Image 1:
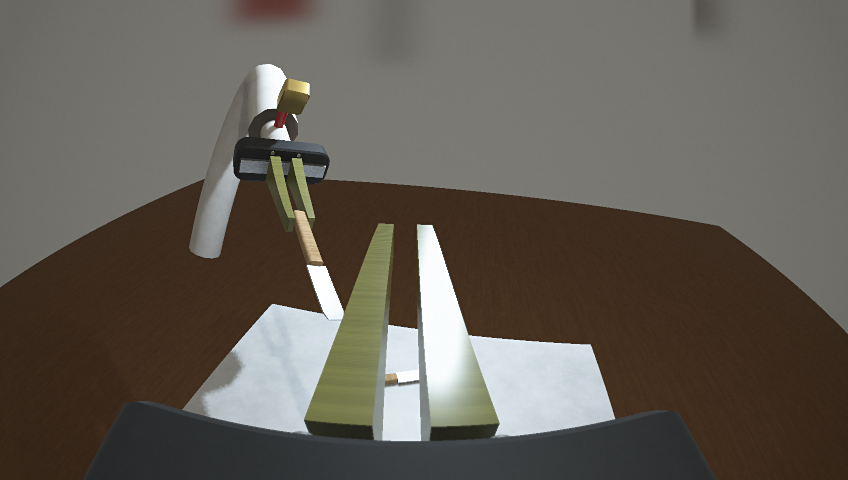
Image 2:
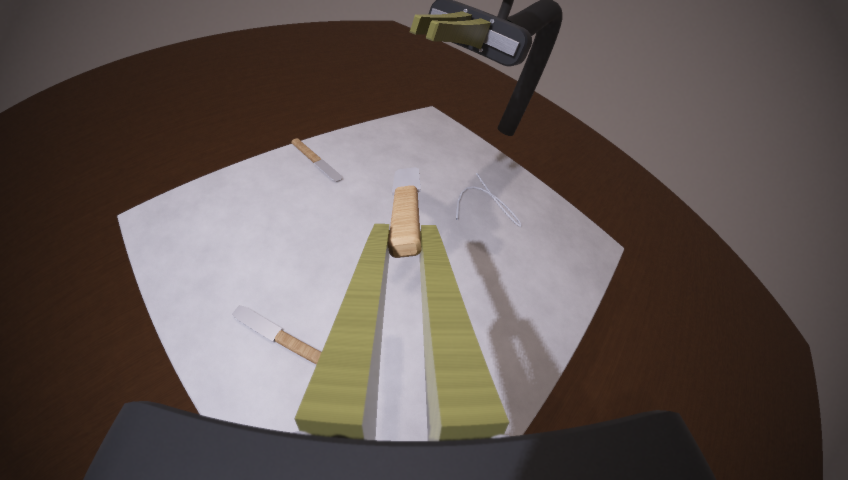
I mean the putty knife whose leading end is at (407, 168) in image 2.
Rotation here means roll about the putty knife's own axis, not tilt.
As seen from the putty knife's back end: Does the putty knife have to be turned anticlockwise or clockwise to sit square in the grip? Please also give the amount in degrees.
9° clockwise
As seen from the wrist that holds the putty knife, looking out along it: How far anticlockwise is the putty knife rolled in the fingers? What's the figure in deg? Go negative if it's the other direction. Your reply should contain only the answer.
9
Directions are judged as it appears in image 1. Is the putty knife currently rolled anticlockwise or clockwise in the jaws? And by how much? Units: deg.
9° clockwise
